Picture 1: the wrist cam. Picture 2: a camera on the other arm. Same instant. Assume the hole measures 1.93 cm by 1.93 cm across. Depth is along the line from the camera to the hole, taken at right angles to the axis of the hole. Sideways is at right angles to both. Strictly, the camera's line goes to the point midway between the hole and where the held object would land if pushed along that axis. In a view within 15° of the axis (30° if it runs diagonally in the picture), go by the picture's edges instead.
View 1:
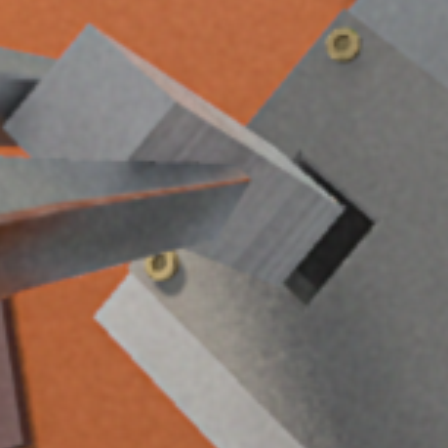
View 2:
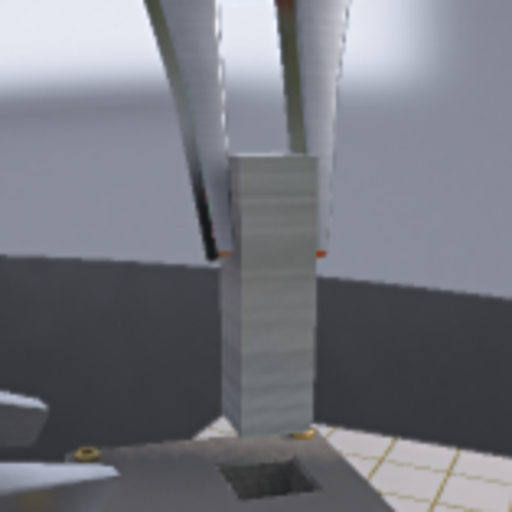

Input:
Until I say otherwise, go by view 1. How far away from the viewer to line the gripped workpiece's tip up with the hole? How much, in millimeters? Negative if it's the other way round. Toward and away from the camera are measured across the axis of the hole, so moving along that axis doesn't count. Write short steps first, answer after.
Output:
View 1: leading end at (277, 216), hole at (302, 230)
View 2: leading end at (265, 422), hole at (268, 476)
Let g be the gap along the axis, d the offset away from view 1's camera, and s the offset downward in view 1
s ≈ -0.2 mm
In view 1 it looks 4.8 mm out along the axis: 0.4 g + 0.92 d = 4.8
In view 2 it looks 12.8 mm out along the axis: 0.9 g + 0.23 d + 0.37 s = 12.8
Solving: g = 14.6 mm, d = -1.1 mm
Answer: +1.1

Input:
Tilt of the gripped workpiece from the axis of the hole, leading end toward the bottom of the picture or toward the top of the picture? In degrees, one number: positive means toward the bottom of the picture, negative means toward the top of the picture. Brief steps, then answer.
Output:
Leading end at (277, 216)
50 mm back along its center line: (134, 140)
If it were straight, that would be at (133, 140)
The difference has a component of 1.2 px toward the top of the picture
At about 7.7 px/mm, that's 1.2 / 7.7 = 0.2 mm
Its rear end leans asin(0.2 / 50) = 0° that way
Answer: 0

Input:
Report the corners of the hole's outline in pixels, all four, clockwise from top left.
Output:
(300, 157), (374, 222), (304, 305), (233, 238)

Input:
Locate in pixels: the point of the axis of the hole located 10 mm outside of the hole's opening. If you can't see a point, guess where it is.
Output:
(281, 219)

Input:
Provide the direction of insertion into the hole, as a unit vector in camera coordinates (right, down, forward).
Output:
[0.33, 0.25, 0.91]

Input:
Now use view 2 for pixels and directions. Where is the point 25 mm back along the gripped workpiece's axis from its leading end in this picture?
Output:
(266, 319)

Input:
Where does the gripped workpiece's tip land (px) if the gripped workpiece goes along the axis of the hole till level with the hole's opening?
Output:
(264, 477)

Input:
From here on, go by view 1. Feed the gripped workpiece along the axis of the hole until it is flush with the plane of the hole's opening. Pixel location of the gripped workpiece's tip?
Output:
(308, 231)
